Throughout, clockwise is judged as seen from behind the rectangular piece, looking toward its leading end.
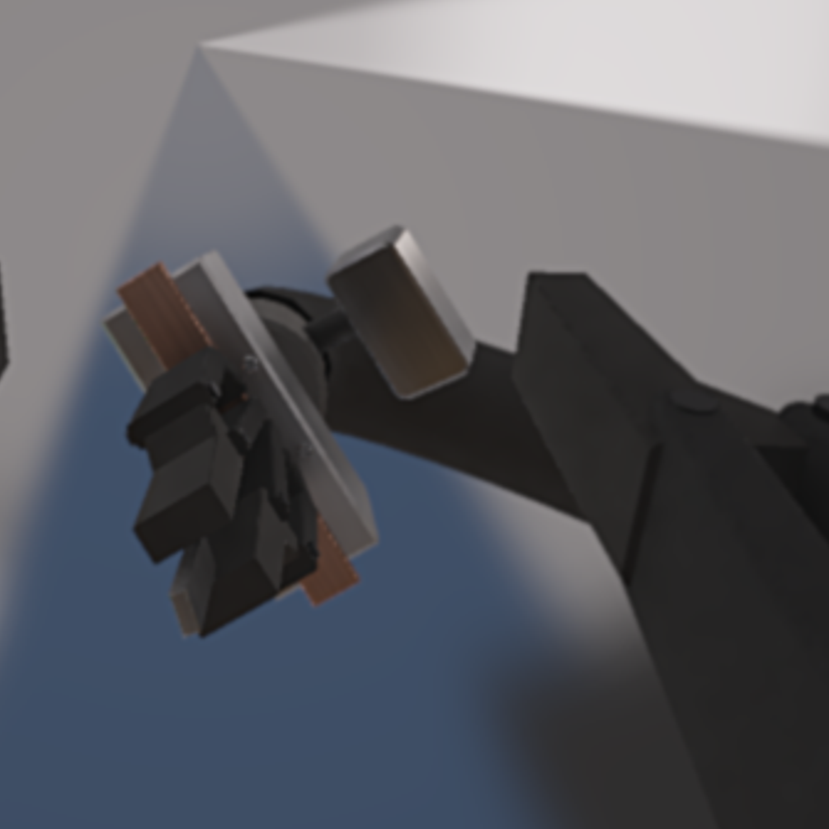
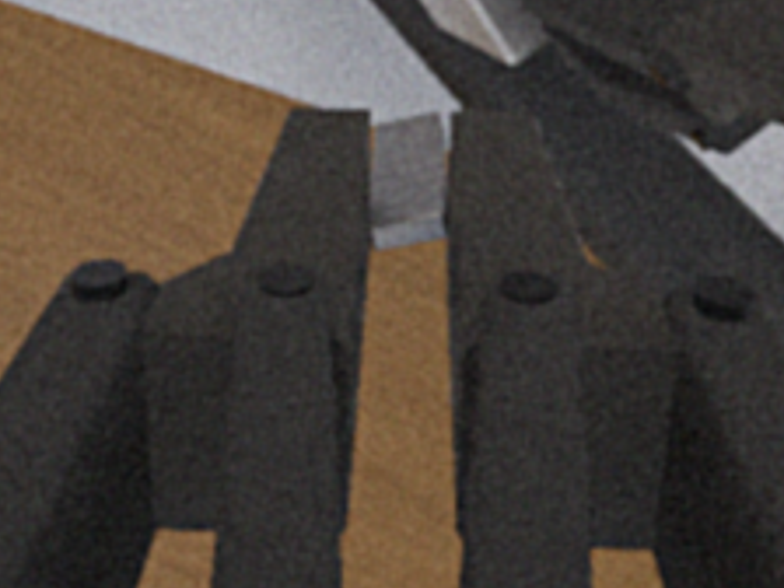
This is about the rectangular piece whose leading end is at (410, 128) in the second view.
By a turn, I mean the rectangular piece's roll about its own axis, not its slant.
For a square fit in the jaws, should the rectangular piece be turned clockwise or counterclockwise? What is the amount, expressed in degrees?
14° clockwise
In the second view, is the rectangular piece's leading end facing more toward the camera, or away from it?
away
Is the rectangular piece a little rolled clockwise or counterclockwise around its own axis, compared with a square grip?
counterclockwise
